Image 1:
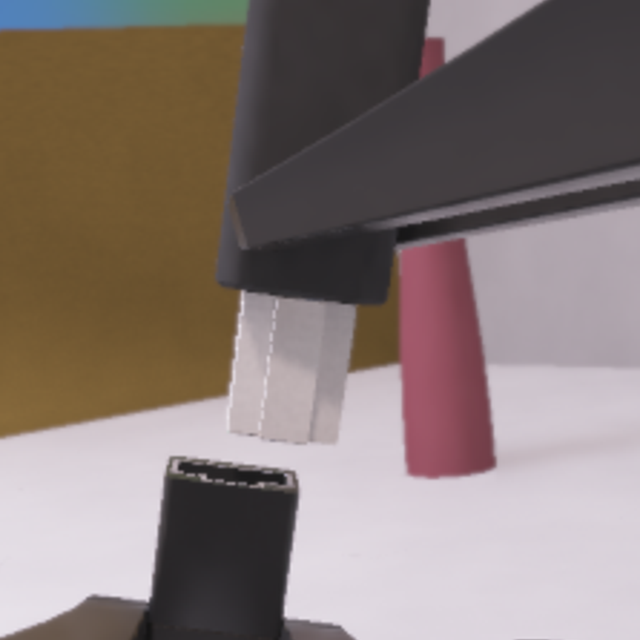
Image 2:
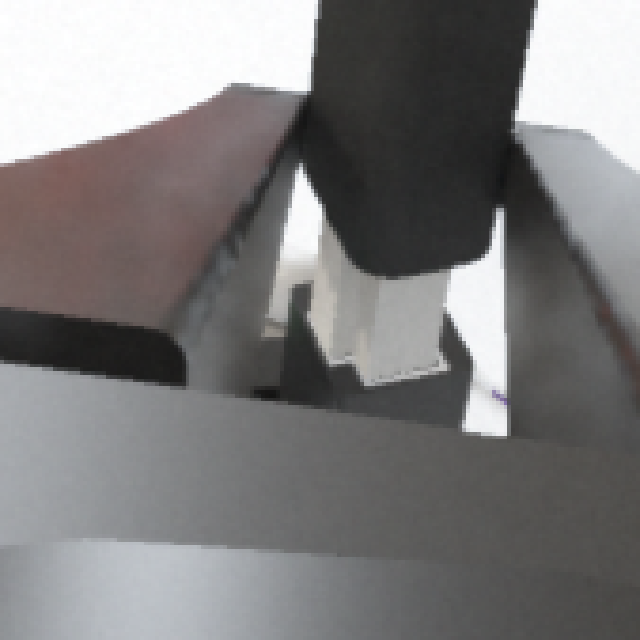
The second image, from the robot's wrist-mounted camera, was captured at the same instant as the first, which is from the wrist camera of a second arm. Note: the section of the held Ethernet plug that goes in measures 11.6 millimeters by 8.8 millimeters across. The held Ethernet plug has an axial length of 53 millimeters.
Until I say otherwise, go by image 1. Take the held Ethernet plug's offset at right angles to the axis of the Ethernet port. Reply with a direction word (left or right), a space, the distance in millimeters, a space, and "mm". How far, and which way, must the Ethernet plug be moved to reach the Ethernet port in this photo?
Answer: left 4.6 mm
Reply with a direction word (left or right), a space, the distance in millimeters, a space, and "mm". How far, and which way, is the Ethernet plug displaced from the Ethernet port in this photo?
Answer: right 4.6 mm
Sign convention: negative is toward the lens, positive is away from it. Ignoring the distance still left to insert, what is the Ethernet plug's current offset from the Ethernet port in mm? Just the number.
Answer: -2.8
